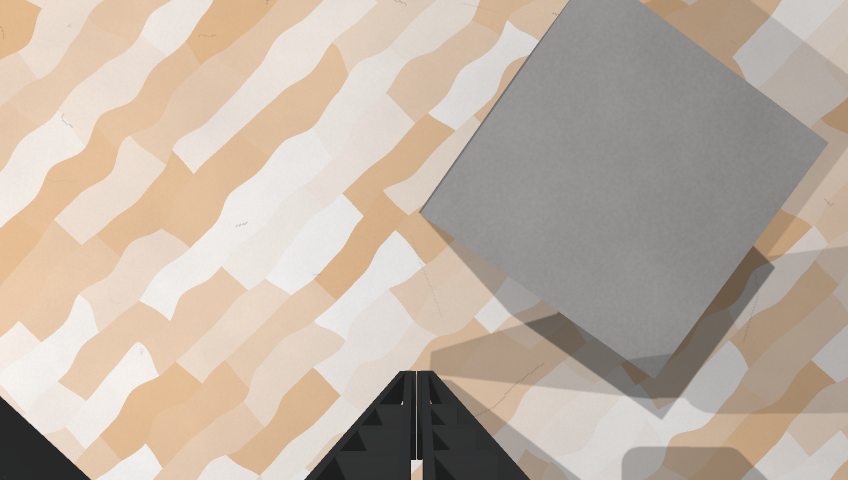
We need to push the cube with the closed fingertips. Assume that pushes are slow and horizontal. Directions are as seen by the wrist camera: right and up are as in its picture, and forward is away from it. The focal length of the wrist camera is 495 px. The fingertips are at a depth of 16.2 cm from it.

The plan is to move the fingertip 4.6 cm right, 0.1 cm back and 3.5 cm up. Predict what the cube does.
It slides, and turns counterclockwise by about 25° (seen from above).

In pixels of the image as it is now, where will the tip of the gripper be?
(557, 273)

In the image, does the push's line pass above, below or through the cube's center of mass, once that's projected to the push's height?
Below it
